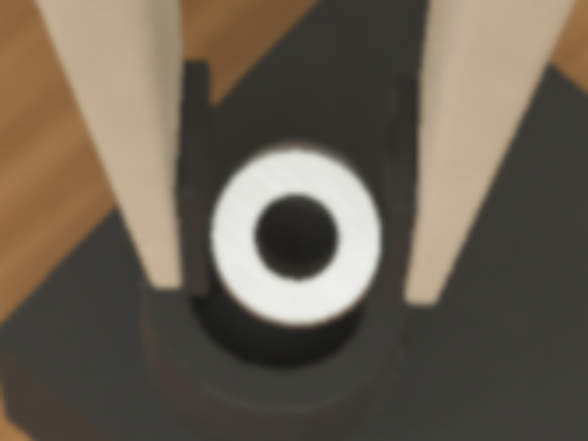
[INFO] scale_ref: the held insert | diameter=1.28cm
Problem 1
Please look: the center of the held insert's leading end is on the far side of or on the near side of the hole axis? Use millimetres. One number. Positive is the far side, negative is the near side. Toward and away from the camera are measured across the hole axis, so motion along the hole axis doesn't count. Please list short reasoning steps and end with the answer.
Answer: Lower end at (298, 224), hole at (279, 282)
Gap along the axis ≈ 11.0 mm
Pushed straight in, it lands at (290, 282)
Its miss has a component of 2.5 px to the far side
Scale that way ≈ 10.81 px/mm
Offset = 2.5 / 10.81 = 0.2 mm
Answer: +0.2

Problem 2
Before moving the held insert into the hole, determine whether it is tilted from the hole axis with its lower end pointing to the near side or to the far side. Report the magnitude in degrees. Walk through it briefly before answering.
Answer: Lower end at (298, 224)
10 mm back along its center line: (297, 233)
If it were straight, that would be at (307, 164)
The difference has a component of 60.9 px to the near side
At about 12.11 px/mm, that's 60.9 / 12.11 = 5.0 mm
Its top leans asin(5.0 / 10) = 30° that way, so its lower end points to the far side
Answer: Far side, 30°

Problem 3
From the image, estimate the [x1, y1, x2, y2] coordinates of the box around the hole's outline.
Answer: [188, 200, 368, 367]

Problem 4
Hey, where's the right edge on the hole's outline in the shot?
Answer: (368, 297)

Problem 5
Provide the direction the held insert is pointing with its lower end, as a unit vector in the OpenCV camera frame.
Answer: [-0.08, -0.30, 0.95]

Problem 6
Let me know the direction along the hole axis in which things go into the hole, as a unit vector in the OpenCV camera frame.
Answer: [-0.15, 0.21, 0.97]

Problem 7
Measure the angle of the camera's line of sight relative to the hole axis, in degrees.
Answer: 25°
